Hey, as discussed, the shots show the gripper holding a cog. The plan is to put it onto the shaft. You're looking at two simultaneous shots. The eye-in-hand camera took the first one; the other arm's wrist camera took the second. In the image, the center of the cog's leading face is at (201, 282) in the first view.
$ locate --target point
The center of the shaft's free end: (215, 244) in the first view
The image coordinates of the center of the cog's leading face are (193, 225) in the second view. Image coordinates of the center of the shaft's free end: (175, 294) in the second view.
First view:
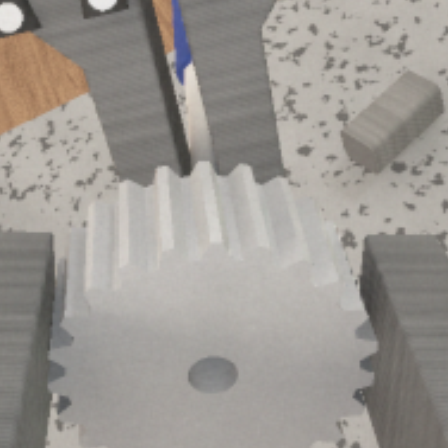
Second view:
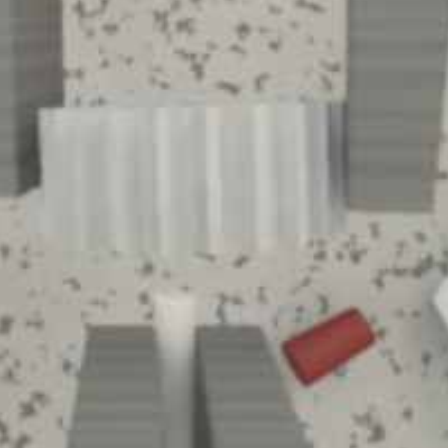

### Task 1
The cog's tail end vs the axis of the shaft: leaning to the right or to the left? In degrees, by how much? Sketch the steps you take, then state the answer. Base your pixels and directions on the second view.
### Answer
Leading end at (193, 225)
10 mm back along its center line: (191, 153)
If it were straight, that would be at (193, 153)
The difference has a component of 2.4 px to the left
At about 7.3 px/mm, that's 2.4 / 7.3 = 0.3 mm
Its tail end leans asin(0.3 / 10) = 2° that way, so its leading end points to the right
Answer: Left, 2°
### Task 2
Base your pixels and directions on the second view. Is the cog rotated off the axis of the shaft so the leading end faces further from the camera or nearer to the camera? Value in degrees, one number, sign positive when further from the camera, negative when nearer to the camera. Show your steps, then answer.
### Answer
If it were straight, the cog would be seen about 80° from end-on
It's seen about 81° from end-on
Its tail end leans 81 - 80 = 1° further from the camera, so its leading end points nearer to the camera
Answer: -1
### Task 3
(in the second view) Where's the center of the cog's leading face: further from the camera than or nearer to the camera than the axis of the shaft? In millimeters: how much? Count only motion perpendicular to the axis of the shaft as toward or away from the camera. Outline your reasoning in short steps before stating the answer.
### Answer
The second view: leading end at (193, 225), shaft at (175, 294)
The first view: leading end at (201, 282), shaft at (215, 244)
Let g be the gap along the axis, d the offset away from the second view's camera, and s the offset to the right in the second view
s ≈ 2.5 mm
In the second view it looks 9.3 mm out along the axis: 0.97 g + 0.25 d = 9.3
In the first view it looks 5.1 mm out along the axis: 0.63 g + 0.77 d + 0.04 s = 5.1
Solving: g = 10.0 mm, d = -1.7 mm
Answer: Nearer, 1.7 mm
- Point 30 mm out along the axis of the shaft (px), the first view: (232, 404)
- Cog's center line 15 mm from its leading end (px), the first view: (211, 364)
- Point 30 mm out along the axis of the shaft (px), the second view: (175, 81)
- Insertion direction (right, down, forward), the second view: [0.00, 1.00, 0.03]
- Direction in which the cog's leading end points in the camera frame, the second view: [0.03, 1.00, 0.02]
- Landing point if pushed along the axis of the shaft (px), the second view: (192, 298)
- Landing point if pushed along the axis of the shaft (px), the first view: (197, 236)
